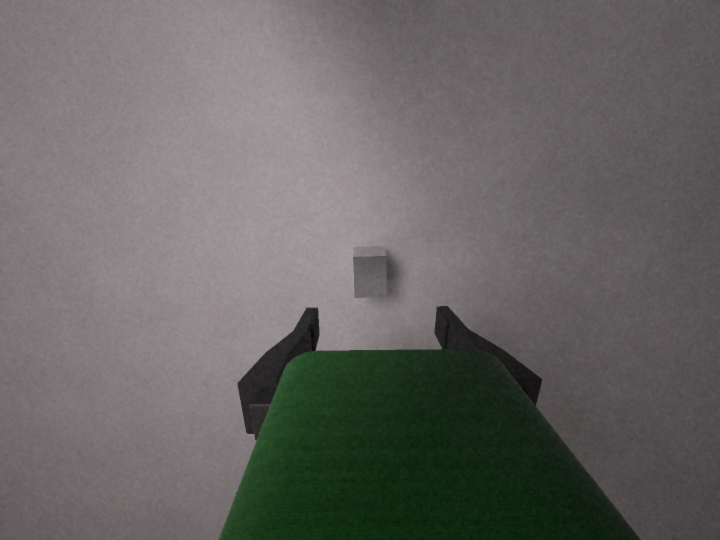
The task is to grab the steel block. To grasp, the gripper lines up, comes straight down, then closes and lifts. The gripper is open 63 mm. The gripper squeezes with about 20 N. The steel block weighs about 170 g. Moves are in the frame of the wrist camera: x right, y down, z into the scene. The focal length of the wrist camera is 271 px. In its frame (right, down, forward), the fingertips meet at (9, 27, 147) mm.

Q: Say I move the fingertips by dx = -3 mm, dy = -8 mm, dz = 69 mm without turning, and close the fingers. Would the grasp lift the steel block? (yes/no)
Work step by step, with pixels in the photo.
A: Open fingertips: (328, 294) and (407, 293)
Their height above the table: 16 mm
Way in: clear.
The fingers overlap it by 14 mm from their tips.
Width at the pads: 23 mm
Once gripped, the pads press on it head-on.
Weight: about 170 g
Center of mass: (369, 270), 15 mm horizontally from the middle of where it's gripped
The pads can hold that.
Answer: yes
